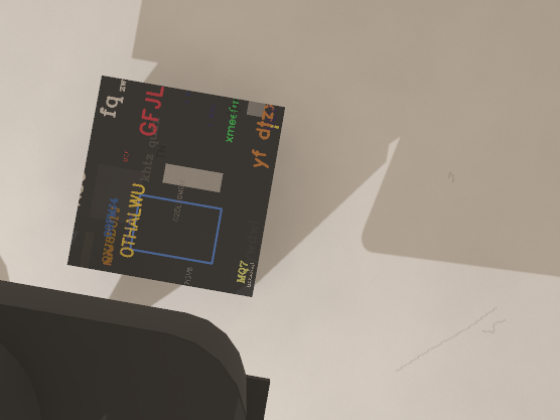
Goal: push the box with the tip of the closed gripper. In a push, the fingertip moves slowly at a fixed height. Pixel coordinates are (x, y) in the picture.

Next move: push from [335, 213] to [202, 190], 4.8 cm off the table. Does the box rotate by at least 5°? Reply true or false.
false
